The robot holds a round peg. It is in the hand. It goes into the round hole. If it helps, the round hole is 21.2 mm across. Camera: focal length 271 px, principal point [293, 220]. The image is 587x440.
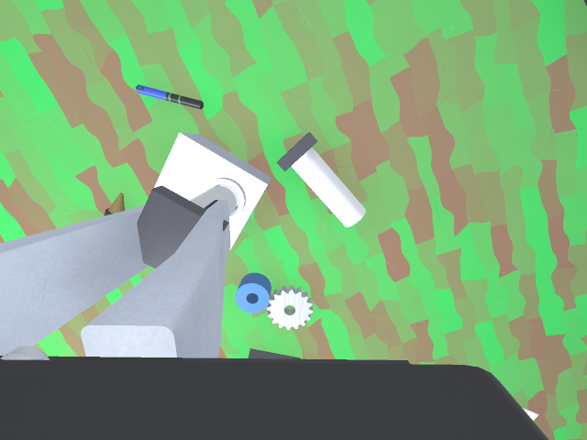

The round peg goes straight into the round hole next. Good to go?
Yes. It's lined up and straight, so slide it straight in.
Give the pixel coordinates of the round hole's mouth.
[223, 200]
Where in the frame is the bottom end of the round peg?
[220, 201]
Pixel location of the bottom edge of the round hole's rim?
[224, 215]
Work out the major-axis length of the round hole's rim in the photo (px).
32
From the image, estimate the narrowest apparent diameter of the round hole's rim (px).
30
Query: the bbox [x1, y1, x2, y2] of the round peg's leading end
[204, 186, 236, 216]
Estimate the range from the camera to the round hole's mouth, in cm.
18.9 cm
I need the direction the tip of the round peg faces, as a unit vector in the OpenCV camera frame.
[0.00, -0.28, 0.96]
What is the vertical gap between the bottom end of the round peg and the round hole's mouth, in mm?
5.8
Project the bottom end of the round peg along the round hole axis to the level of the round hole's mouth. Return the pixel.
[223, 199]
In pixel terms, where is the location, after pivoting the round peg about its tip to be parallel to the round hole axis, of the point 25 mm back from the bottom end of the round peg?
[208, 211]
